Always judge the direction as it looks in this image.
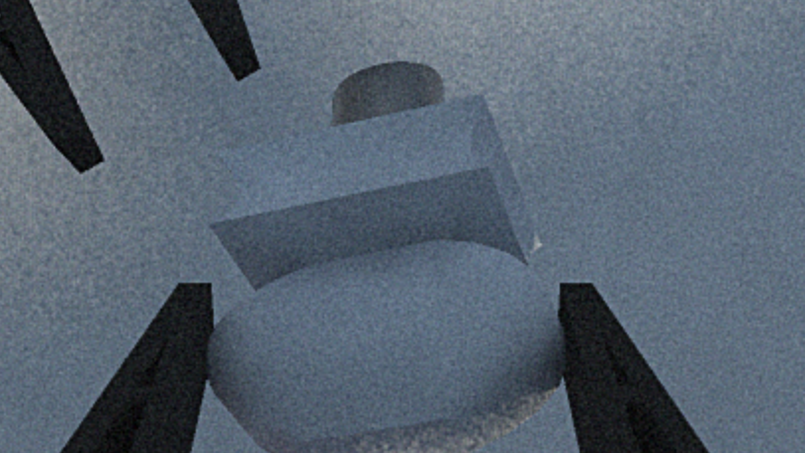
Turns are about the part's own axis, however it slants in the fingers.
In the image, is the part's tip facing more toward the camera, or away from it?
Away
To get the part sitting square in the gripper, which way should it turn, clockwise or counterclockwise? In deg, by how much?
18.3° clockwise
